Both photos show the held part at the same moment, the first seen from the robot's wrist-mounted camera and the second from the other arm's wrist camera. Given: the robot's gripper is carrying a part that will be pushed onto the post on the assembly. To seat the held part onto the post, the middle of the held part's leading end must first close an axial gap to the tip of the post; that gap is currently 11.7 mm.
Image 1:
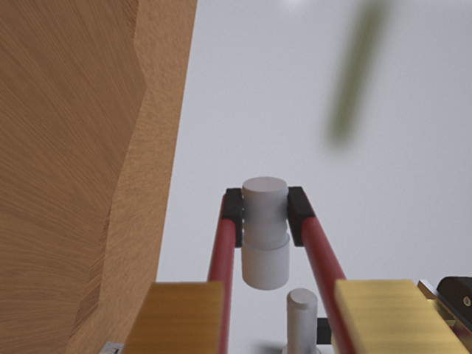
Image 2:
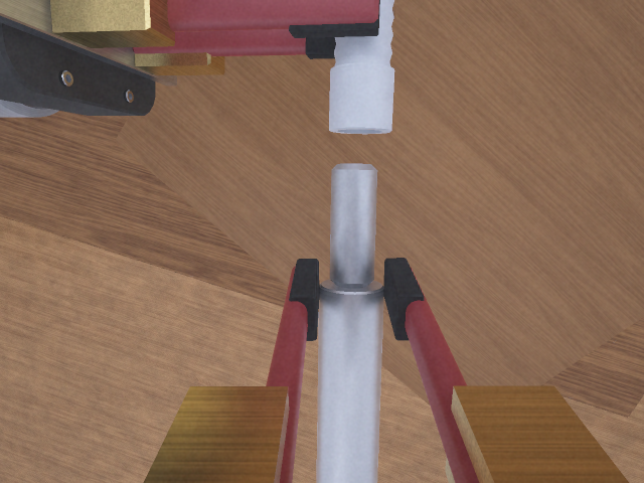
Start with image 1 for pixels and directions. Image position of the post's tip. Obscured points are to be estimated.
(301, 295)

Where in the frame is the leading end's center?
(265, 275)

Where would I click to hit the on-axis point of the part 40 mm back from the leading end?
(264, 192)

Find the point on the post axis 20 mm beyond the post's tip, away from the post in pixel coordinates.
(302, 258)

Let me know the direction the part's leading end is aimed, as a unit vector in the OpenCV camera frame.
[0.04, 0.94, 0.33]

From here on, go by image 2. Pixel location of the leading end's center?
(360, 131)

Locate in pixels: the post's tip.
(354, 164)

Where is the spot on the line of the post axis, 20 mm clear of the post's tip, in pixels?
(356, 96)

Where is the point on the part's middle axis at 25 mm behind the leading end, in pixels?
(362, 53)

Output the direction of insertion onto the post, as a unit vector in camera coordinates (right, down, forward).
[-0.01, 0.99, 0.14]

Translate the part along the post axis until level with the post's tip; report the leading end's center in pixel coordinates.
(359, 166)

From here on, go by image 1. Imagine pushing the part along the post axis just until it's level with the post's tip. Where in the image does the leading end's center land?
(266, 296)

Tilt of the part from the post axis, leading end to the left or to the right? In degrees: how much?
Left, 1°

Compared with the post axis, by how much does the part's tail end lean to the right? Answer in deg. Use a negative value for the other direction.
1

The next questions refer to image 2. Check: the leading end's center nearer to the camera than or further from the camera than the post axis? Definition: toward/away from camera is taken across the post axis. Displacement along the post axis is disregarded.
Further

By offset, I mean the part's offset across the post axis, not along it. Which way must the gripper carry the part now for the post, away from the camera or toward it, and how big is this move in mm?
Toward the camera, 16 mm.
